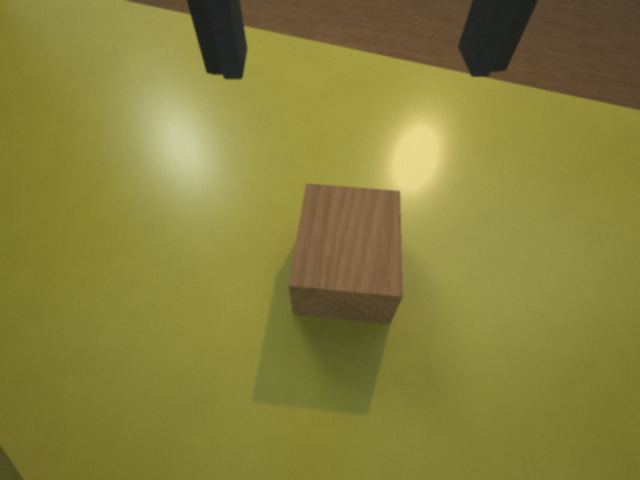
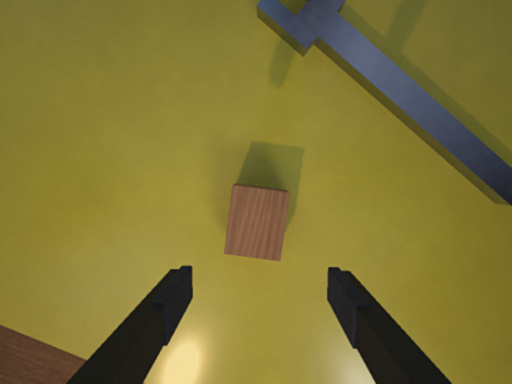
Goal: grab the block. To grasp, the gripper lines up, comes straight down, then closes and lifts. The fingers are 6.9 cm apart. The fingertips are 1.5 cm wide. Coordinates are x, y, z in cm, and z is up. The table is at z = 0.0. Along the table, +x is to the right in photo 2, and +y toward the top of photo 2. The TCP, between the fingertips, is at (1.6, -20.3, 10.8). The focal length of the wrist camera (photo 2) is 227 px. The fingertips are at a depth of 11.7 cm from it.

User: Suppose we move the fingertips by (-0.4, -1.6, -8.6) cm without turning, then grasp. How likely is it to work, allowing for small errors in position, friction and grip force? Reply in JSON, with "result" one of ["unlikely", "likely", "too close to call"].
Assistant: {"result": "likely"}

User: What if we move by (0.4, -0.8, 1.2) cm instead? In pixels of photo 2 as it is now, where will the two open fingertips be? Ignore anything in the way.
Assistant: (193, 311) and (342, 312)

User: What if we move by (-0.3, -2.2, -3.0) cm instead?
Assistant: (202, 291) and (308, 292)
